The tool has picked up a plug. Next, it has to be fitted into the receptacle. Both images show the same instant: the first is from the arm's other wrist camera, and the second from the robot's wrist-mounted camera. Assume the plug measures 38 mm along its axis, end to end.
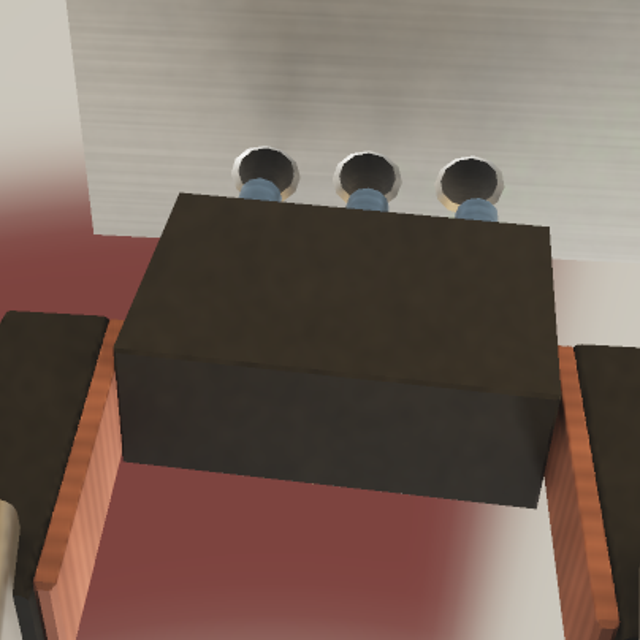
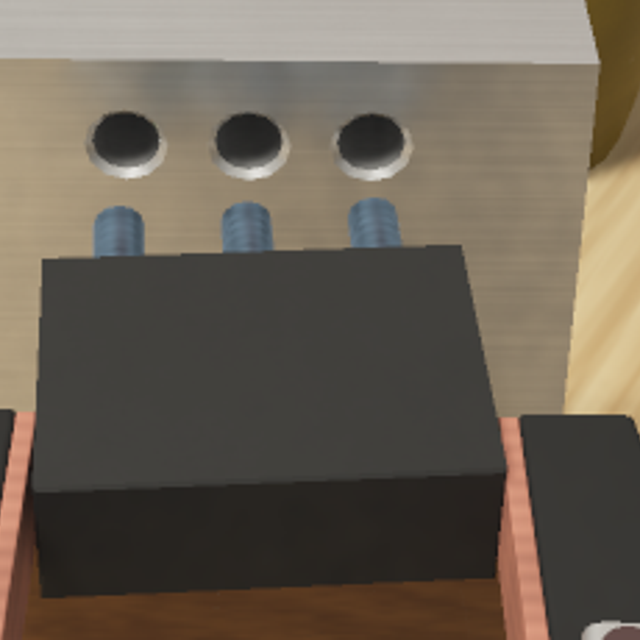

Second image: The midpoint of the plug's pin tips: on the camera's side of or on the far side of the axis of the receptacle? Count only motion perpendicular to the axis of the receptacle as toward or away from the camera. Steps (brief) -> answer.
The second image: leading end at (246, 220), receptacle at (248, 145)
The first image: leading end at (367, 206), receptacle at (367, 180)
Let g be the gap along the axis, d the offset away from the second image's camera, and s the offset to the right in the second image
s ≈ 0.0 mm
In the second image it looks 7.1 mm out along the axis: 0.58 g + 0.82 d = 7.1
In the first image it looks 2.9 mm out along the axis: 0.54 g - 0.84 d - 0.04 s = 2.9
Solving: g = 9.0 mm, d = 2.3 mm
Answer: Far side
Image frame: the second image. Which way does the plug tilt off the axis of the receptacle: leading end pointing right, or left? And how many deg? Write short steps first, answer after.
Leading end at (246, 220)
30 mm back along its center line: (265, 460)
If it were straight, that would be at (239, 444)
The difference has a component of 25.9 px right
At about 12.16 px/mm, that's 25.9 / 12.16 = 2.1 mm
Its back end leans asin(2.1 / 30) = 4° that way, so its leading end points left
Answer: 4° left
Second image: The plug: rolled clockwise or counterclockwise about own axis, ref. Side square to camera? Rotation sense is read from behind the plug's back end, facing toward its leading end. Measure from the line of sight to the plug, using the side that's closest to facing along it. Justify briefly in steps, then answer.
Across its leading end, its midline runs from (95, 225) to (394, 215)
Square to the camera, that would run from (96, 233) to (395, 208)
So it's rolled about 4° clockwise
Answer: Clockwise
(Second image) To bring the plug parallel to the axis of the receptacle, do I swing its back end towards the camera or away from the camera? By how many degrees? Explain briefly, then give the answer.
If it were straight, the plug would be seen about 37° from end-on
It's seen about 41° from end-on
Its back end leans 41 - 37 = 4° away from the camera, so its leading end points towards the camera
Answer: 4° towards
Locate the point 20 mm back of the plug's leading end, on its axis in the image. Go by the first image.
(349, 311)
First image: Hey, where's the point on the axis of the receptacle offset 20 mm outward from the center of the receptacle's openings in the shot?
(363, 285)
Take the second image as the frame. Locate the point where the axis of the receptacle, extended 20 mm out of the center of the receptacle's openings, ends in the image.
(245, 275)
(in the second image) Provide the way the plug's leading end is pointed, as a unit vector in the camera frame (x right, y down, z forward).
[-0.07, -0.56, 0.83]
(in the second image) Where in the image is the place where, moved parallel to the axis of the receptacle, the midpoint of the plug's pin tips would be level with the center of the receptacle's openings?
(247, 165)
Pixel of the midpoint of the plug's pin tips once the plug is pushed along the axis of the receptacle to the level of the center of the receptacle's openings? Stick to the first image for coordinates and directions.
(369, 163)
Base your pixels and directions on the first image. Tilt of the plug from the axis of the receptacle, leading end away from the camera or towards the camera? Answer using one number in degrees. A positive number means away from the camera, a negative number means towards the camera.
4
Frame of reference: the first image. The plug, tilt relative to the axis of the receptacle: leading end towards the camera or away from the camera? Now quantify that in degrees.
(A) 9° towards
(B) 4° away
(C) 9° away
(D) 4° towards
B
